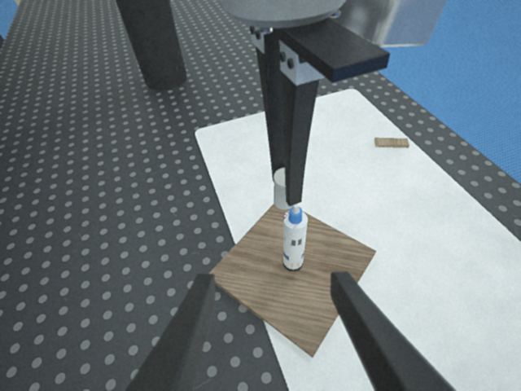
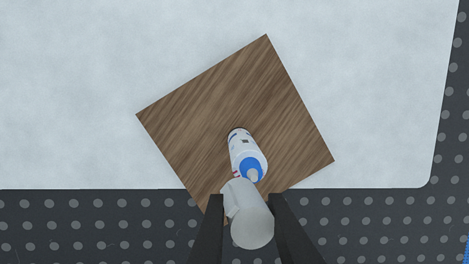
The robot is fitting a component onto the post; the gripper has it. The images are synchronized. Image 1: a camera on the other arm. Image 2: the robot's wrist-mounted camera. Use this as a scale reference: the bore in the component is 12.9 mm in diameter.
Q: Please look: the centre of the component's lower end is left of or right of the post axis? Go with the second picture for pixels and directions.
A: left

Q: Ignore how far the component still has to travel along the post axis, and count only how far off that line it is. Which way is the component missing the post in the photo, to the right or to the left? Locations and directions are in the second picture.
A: It's missing it to the left.

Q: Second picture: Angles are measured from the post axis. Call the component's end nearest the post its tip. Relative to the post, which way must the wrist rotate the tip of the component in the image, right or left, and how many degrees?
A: Right, 5.5 degrees

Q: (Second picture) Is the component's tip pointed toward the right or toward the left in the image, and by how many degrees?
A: Toward the left, 5.5°

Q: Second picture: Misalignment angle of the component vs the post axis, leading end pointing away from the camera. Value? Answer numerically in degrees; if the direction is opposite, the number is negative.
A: -1.5

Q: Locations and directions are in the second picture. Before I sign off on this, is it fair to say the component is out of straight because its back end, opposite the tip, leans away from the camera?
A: Yes

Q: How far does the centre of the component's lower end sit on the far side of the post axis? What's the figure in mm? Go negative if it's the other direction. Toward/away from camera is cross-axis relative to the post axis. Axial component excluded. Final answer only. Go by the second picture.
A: 4.8

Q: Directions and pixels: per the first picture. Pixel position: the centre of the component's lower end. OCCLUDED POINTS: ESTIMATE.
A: (283, 200)

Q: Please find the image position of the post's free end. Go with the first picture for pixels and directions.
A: (296, 205)

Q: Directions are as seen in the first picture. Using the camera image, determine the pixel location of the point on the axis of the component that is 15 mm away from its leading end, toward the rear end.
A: (284, 189)

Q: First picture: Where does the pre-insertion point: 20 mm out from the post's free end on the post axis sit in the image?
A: (297, 188)

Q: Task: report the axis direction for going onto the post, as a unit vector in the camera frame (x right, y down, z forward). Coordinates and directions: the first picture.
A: [0.06, 0.64, 0.77]

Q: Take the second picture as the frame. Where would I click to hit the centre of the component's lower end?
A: (238, 193)

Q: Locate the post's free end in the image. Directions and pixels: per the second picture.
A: (254, 178)

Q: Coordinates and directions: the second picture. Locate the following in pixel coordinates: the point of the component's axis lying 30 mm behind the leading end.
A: (253, 228)

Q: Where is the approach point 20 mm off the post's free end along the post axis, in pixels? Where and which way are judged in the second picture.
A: (261, 196)

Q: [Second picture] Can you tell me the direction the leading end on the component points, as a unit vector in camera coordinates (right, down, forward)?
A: [-0.16, -0.18, 0.97]

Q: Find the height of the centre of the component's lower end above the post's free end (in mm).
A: 1.0 mm

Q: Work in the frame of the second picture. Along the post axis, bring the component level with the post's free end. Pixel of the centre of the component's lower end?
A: (238, 192)

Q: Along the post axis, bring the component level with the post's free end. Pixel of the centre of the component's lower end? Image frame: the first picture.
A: (283, 201)

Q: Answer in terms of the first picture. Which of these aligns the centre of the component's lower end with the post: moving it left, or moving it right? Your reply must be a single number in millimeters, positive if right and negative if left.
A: 9.5

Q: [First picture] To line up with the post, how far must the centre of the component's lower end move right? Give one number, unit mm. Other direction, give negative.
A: 9.5
